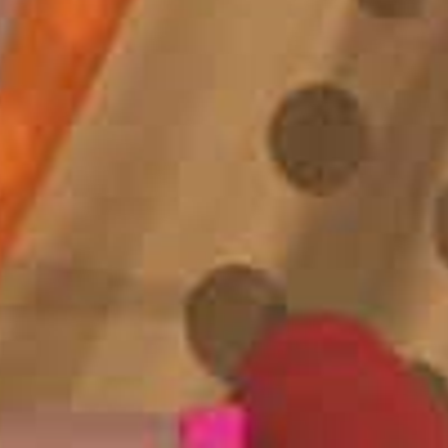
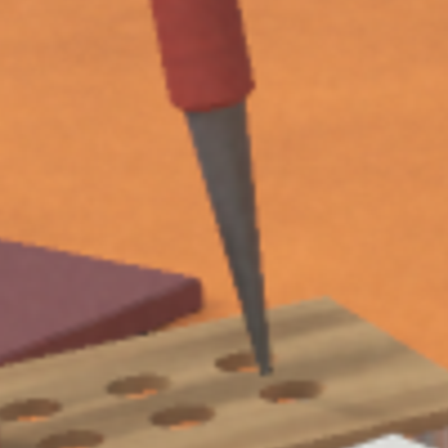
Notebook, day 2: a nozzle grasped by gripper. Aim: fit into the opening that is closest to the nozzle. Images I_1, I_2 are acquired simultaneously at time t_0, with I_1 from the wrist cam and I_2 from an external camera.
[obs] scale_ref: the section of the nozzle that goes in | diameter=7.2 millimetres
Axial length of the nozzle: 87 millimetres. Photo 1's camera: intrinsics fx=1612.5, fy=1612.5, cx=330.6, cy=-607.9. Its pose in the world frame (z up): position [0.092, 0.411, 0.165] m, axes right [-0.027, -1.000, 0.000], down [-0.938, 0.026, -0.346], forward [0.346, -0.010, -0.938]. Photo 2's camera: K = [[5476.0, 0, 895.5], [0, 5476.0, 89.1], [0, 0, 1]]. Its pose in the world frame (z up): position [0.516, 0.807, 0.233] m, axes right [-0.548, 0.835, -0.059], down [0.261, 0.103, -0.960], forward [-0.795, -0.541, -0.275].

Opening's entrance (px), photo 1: [236, 324]
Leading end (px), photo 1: [275, 315]
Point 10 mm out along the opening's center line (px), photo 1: [227, 353]
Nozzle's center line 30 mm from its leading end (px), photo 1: [313, 405]
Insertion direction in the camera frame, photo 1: [0.00, 0.35, 0.94]
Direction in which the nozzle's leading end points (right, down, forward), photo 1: [-0.10, 0.37, 0.92]
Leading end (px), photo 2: [266, 373]
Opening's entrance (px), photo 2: [292, 391]
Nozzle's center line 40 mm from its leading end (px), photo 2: [200, 33]
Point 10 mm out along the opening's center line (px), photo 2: [284, 307]
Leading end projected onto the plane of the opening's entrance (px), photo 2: [268, 390]
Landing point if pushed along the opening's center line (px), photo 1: [276, 309]

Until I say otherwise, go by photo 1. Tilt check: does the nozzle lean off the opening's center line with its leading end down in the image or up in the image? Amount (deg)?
Down, 1°

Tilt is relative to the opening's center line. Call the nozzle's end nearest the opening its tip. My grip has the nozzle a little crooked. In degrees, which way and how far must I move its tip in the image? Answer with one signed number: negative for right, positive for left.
-6°

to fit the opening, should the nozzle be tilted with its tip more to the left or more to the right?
right

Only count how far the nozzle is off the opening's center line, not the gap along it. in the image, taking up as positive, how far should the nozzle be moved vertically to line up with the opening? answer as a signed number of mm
-0.9 mm

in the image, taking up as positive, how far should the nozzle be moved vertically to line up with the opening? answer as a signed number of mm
-0.9 mm

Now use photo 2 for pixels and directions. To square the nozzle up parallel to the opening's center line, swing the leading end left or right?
Left

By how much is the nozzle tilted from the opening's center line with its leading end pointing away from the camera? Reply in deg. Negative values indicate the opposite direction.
-3

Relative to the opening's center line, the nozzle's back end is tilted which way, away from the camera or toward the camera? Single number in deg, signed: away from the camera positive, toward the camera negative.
3
